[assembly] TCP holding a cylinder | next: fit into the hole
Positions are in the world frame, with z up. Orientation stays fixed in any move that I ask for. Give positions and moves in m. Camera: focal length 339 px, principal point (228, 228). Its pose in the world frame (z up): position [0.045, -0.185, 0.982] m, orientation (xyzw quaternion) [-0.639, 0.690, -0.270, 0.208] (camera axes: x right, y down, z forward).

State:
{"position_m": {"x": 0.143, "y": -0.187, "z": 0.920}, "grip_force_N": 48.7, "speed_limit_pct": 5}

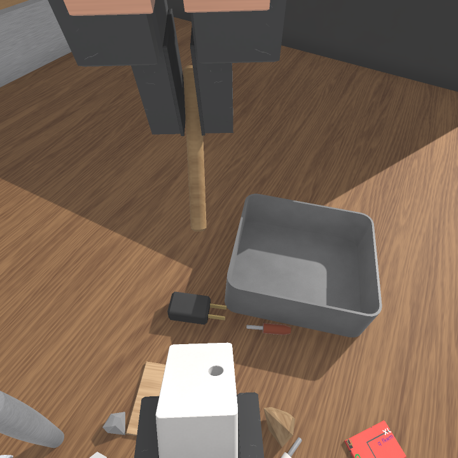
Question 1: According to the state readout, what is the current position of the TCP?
{"x": 0.143, "y": -0.187, "z": 0.920}
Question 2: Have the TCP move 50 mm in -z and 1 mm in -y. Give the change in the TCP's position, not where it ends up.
{"x": 0.000, "y": -0.001, "z": -0.050}
